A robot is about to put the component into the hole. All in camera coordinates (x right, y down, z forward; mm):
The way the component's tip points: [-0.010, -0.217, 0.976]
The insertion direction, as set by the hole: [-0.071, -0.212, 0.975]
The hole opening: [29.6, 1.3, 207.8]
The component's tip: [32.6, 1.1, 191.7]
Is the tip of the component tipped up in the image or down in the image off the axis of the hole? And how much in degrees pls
0°

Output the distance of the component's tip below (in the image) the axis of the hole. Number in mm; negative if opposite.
-3.6

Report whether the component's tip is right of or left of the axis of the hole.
right

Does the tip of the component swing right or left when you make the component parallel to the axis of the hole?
left
